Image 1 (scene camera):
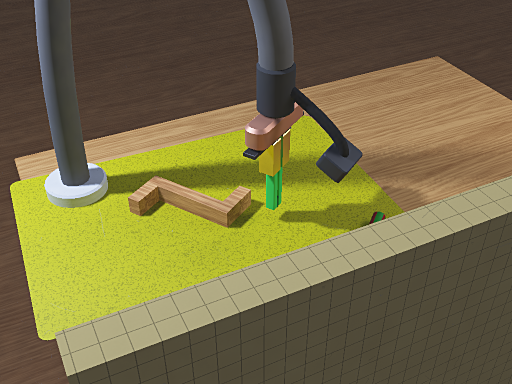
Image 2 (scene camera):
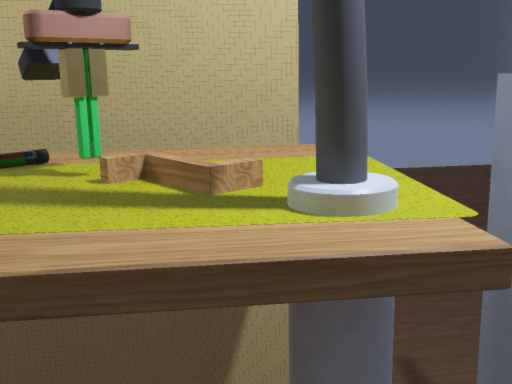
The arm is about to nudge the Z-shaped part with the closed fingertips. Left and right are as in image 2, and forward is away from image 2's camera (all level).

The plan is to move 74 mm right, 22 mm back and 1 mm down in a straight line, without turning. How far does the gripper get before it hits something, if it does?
About 45 mm
